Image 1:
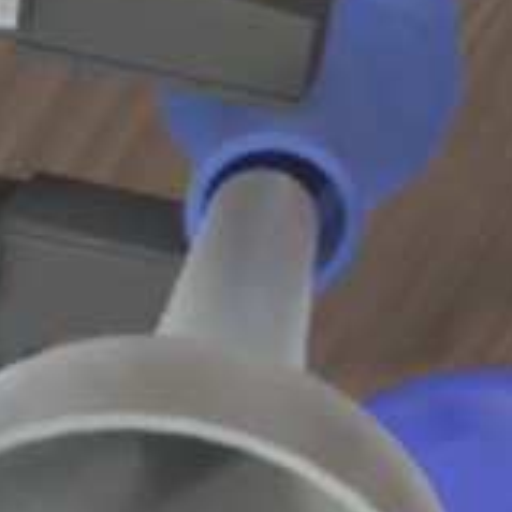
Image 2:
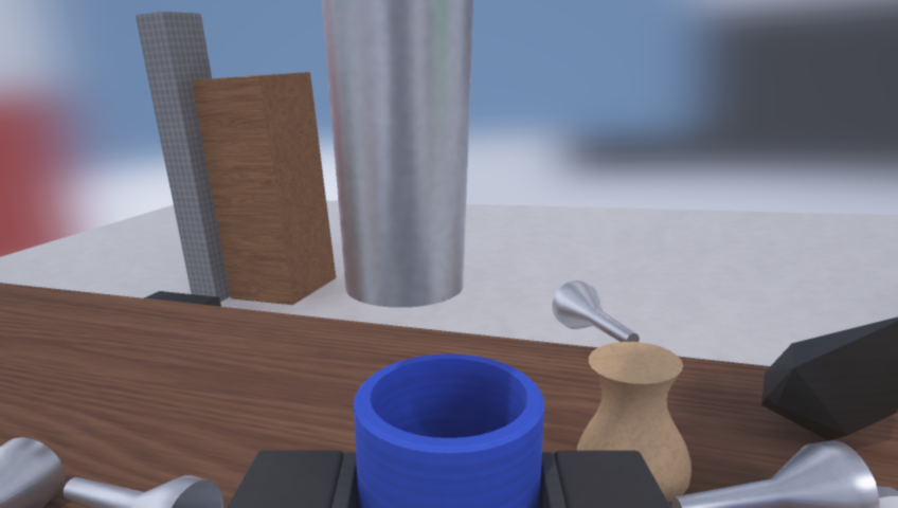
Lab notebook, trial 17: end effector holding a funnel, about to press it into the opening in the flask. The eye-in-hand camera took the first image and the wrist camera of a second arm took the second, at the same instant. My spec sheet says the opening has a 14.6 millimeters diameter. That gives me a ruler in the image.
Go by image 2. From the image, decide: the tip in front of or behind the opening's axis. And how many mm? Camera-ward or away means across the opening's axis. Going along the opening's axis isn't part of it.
in front, 0.6 mm
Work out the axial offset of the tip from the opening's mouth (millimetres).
10.9 mm
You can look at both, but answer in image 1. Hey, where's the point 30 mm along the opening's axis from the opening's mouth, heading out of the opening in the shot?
[244, 347]
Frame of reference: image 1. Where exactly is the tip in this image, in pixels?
[262, 221]
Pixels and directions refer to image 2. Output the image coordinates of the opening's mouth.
[448, 393]
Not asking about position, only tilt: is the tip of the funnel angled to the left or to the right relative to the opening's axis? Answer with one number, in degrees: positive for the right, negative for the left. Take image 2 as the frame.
0
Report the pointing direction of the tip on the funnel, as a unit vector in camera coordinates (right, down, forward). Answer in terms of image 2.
[0.00, 0.96, 0.29]
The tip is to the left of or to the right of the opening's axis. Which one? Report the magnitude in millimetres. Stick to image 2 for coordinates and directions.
left, 3.9 mm
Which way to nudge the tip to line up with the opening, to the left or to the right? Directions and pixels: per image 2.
right
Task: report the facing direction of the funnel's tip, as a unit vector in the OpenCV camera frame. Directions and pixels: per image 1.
[0.06, -0.37, 0.93]
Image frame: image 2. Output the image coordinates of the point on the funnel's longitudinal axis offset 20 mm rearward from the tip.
[399, 42]
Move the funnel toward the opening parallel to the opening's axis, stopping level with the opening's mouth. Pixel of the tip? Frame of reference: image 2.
[407, 397]
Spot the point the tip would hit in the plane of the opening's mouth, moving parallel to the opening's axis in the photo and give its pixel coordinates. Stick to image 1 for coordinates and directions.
[271, 181]
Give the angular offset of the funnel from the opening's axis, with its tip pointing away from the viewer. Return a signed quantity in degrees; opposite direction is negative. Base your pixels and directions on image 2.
0
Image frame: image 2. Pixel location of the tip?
[404, 285]
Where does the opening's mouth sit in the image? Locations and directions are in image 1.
[272, 219]
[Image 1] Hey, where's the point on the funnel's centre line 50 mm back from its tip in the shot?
[197, 485]
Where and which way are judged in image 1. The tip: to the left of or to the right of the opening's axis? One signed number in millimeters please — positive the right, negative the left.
-0.9
